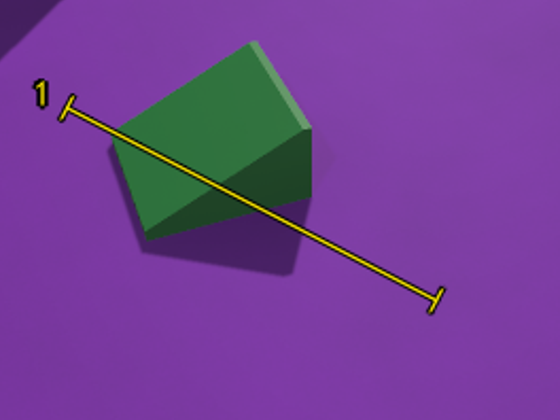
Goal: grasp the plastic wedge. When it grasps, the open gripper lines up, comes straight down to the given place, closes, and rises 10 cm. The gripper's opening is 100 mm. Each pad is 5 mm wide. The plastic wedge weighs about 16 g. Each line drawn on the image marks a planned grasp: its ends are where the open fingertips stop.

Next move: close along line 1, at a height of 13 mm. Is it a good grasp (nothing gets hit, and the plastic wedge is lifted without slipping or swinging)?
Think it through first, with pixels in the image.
Open fingertips: (67, 107) and (436, 300)
Way in: clear.
Between the pads: nothing. They close 1 mm short of it.
Answer: No.
